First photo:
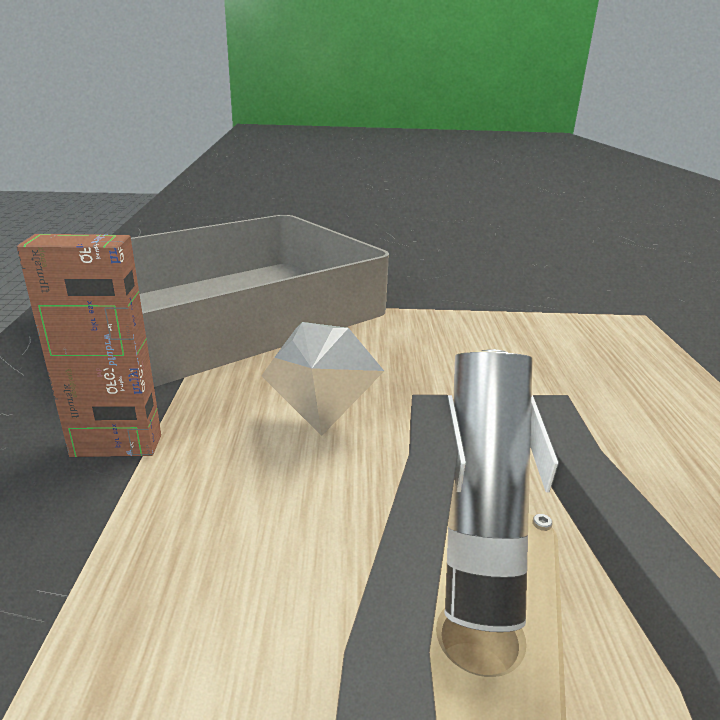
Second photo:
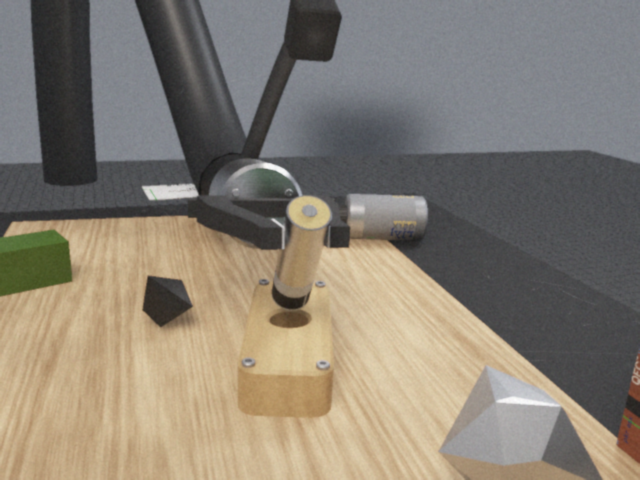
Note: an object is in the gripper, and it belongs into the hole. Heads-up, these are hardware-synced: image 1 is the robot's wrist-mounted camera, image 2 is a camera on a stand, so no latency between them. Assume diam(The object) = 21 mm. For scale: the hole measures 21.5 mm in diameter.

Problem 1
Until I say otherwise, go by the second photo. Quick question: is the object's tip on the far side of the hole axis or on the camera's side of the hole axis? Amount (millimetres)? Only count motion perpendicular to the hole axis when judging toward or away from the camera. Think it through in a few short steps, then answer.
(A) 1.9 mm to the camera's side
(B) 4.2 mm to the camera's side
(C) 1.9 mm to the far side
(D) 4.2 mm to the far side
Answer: The second photo: tip at (290, 294), hole at (289, 317)
The first photo: tip at (484, 618), hole at (480, 634)
Let g be the gap along the axis, d the offset away from the second photo's camera, and s the offset to the right in the second photo
s ≈ 0.3 mm
In the second photo it looks 12.6 mm out along the axis: 0.9 g + 0.44 d = 12.6
In the first photo it looks 4.1 mm out along the axis: 0.62 g - 0.78 d - 0.08 s = 4.1
Solving: g = 11.9 mm, d = 4.2 mm
Final answer: D
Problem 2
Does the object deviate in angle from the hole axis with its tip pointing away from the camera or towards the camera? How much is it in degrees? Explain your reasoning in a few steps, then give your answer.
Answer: If it were straight, the object would be seen about 66° from end-on
It's seen about 33° from end-on
Its rear end leans 66 - 33 = 33° towards the camera, so its tip points away from the camera
Final answer: 33° away
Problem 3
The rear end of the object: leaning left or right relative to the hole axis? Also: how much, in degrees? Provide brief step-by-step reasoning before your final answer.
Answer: Tip at (290, 294)
50 mm back along its center line: (303, 238)
If it were straight, that would be at (293, 205)
The difference has a component of 10.5 px right
At about 2.0 px/mm, that's 10.5 / 2.0 = 5.2 mm
Its rear end leans asin(5.2 / 50) = 6° that way, so its tip points left
Final answer: 6° right
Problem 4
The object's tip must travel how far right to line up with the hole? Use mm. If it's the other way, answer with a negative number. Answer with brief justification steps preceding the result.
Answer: Tip at (290, 294), hole at (289, 317)
Gap along the axis ≈ 11.9 mm
Pushed straight in, it lands at (289, 314)
Its miss has a component of 0.5 px right
Scale that way ≈ 1.83 px/mm
Offset = 0.5 / 1.83 = 0.3 mm
Final answer: -0.3
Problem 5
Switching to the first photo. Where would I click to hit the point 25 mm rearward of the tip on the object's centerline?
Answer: (487, 521)
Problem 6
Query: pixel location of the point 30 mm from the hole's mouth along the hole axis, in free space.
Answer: (495, 557)
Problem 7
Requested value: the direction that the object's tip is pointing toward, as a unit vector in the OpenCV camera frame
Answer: [-0.06, 0.99, -0.11]
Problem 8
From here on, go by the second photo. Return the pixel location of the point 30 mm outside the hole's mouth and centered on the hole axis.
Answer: (290, 266)
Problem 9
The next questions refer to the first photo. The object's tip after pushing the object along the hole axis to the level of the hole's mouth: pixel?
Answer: (478, 647)
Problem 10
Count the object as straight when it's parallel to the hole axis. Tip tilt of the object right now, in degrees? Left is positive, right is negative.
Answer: -9°
